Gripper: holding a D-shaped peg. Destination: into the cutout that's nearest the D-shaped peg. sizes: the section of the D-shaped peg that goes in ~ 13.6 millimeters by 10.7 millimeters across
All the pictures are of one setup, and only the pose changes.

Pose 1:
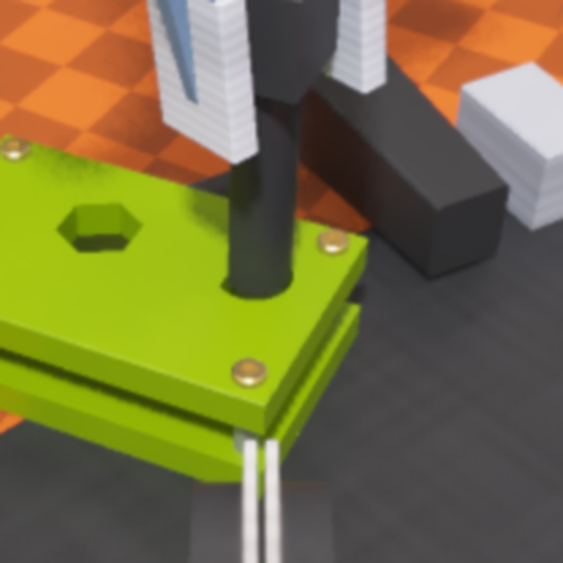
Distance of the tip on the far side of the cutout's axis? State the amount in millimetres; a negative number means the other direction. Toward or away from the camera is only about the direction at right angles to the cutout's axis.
0.5

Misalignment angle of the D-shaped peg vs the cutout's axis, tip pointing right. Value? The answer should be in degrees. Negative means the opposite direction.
0

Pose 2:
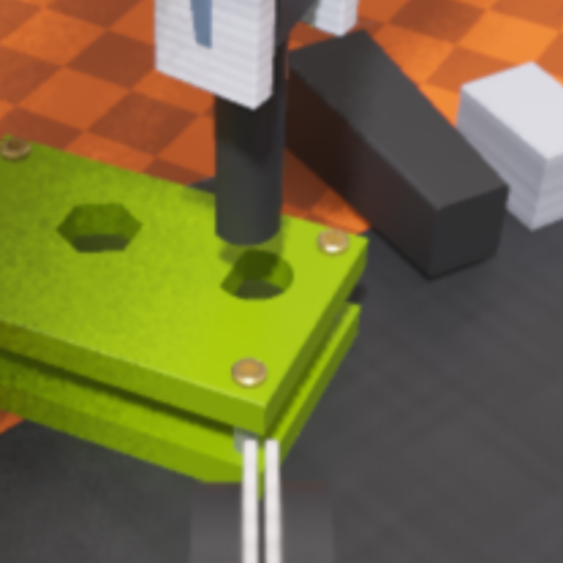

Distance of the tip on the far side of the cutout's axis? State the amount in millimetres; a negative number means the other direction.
1.4

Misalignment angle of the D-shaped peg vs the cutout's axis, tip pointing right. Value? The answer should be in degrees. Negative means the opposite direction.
1
